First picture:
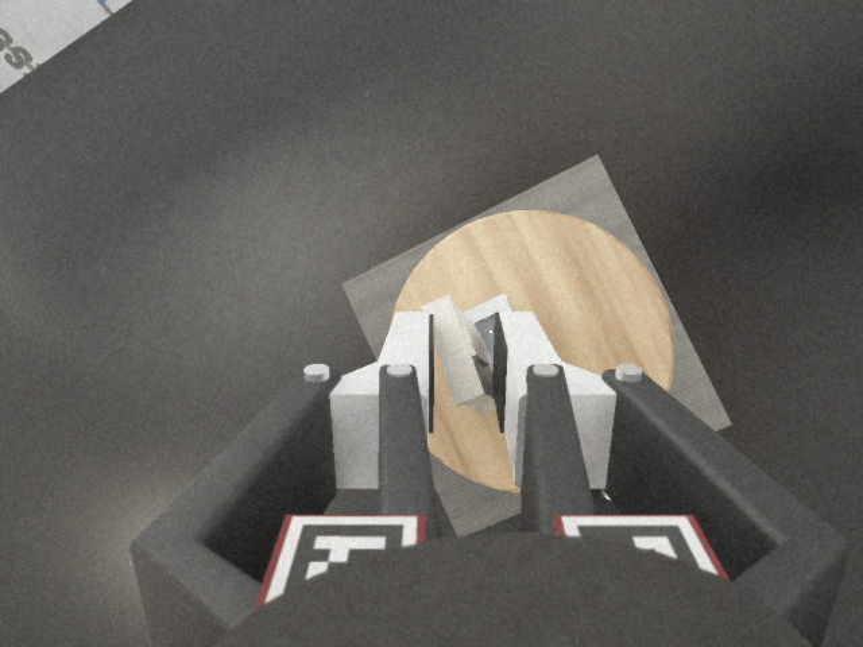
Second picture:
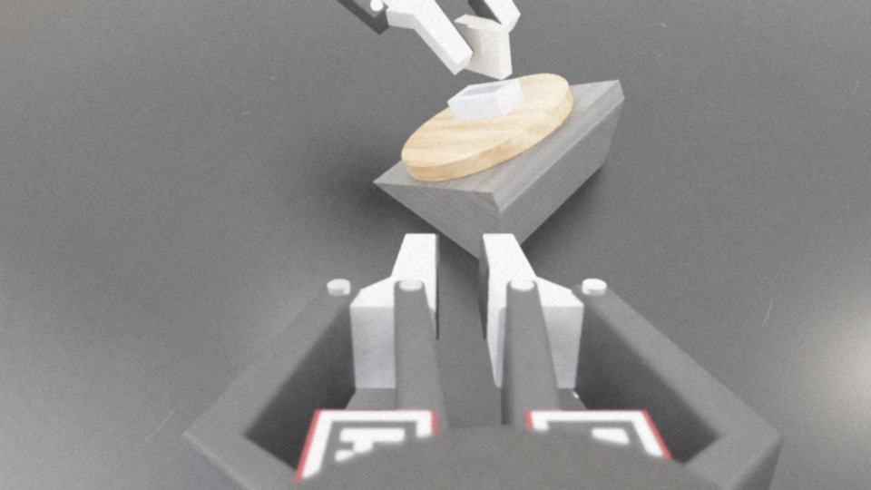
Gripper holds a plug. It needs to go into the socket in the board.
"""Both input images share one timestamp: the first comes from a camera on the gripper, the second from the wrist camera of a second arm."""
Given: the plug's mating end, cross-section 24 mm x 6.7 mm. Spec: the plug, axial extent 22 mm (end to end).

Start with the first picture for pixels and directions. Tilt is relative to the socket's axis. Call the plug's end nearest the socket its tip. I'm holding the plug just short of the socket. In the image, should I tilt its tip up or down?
Up
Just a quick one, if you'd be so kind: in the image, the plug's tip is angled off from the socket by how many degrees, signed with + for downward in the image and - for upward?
+16°
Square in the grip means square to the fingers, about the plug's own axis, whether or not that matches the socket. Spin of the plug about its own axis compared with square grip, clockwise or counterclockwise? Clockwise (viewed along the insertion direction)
Counterclockwise
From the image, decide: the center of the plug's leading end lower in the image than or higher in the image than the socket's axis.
Lower
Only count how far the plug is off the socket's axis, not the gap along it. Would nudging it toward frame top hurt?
No
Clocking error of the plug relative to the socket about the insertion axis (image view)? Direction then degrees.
CW 2 deg
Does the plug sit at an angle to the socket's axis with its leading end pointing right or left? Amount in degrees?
Right, 10°
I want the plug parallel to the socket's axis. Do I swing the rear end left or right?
Right
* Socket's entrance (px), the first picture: (504,359)
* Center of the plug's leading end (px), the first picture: (477,368)
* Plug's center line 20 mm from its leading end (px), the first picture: (453,349)
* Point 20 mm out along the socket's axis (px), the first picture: (498,364)
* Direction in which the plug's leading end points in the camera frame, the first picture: [0.34, 0.28, 0.90]
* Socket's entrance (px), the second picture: (481,90)
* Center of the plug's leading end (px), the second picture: (486,70)
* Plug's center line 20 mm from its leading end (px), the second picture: (481,26)
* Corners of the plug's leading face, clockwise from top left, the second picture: (462,68), (472,62), (512,73), (502,80)
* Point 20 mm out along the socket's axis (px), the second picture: (463,48)
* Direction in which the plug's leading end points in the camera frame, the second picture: [0.18, 0.72, 0.67]
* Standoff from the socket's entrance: 6.0 mm
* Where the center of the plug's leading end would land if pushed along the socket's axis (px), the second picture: (491,83)
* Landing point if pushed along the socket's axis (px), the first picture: (480,366)
